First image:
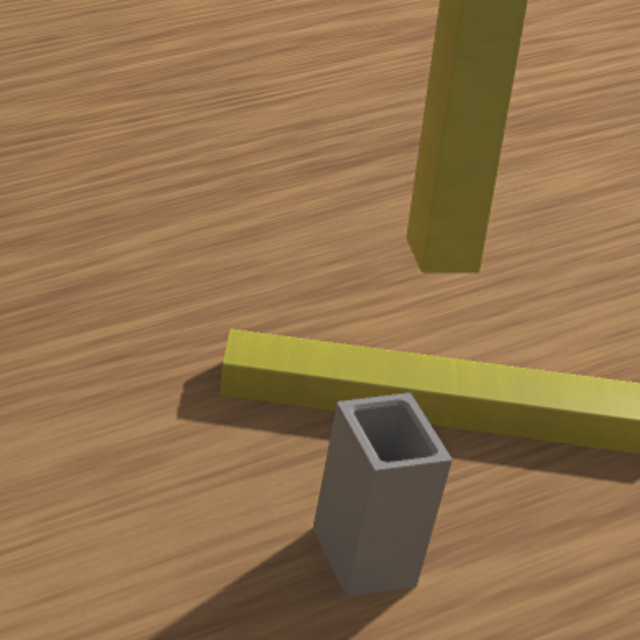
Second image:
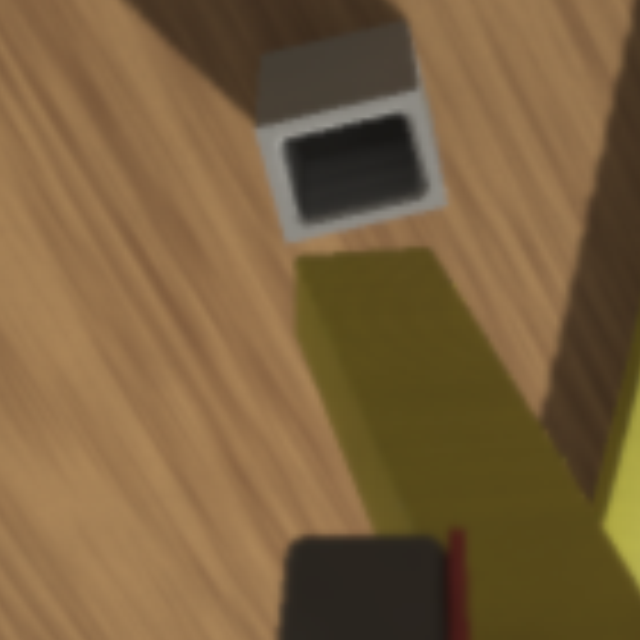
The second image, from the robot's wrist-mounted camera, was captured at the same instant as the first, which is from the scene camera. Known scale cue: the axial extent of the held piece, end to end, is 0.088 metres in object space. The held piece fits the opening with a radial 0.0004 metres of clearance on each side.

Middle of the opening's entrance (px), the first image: [393, 430]
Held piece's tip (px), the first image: [442, 254]
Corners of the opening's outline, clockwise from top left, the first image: [352, 407], [403, 401], [436, 453], [382, 460]
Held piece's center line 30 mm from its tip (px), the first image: [474, 53]
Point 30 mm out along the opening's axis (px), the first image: [428, 279]
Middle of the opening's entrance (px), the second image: [351, 167]
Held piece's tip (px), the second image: [364, 294]
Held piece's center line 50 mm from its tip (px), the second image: [480, 524]
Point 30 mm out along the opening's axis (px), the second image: [357, 265]
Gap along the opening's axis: 34.2 mm
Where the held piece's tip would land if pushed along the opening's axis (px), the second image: [357, 178]
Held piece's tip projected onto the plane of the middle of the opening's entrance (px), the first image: [400, 428]
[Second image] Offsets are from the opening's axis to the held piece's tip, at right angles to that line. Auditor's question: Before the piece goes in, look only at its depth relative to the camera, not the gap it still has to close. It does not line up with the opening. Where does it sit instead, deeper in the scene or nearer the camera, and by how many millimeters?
Deeper in the scene, 1.3 mm
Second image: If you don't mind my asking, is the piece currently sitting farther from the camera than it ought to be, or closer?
farther
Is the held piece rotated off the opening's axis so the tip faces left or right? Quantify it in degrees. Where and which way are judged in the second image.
Left, 8 deg
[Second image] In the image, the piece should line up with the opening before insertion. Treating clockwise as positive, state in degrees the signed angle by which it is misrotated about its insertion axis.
+13°
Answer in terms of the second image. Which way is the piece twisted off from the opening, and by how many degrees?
Clockwise, 13°
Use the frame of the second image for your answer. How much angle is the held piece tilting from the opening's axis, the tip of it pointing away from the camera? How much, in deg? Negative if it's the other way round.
1
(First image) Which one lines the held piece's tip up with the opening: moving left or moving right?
Left
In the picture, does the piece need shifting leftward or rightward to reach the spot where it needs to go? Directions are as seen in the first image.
It needs shifting leftward.
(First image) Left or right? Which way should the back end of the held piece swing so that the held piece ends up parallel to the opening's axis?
Right
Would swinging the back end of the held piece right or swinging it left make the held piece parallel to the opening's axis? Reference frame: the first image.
Right
